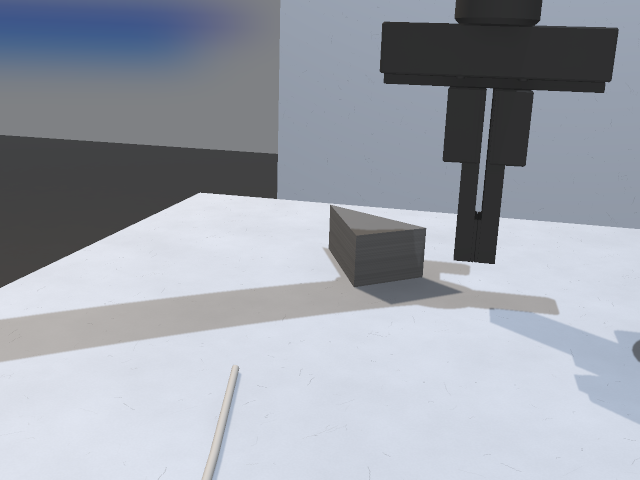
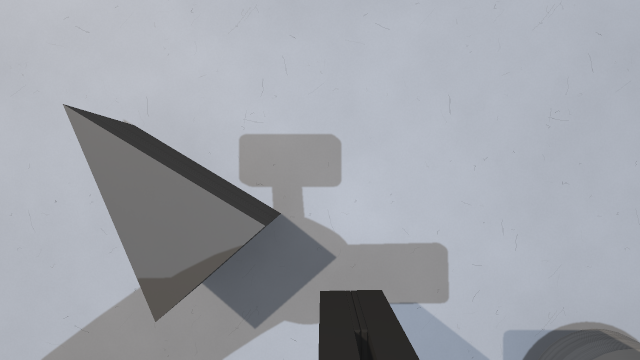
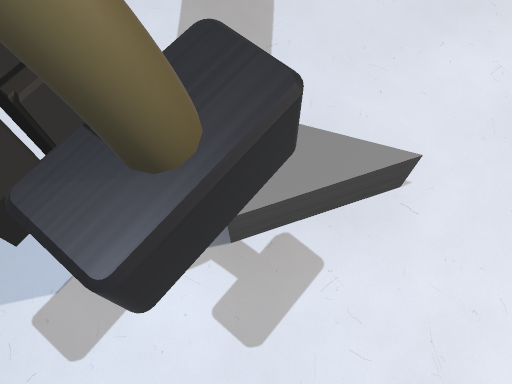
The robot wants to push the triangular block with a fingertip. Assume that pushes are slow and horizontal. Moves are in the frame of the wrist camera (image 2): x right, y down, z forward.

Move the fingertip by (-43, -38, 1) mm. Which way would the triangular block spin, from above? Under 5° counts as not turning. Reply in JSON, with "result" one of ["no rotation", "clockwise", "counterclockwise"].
{"result": "counterclockwise"}
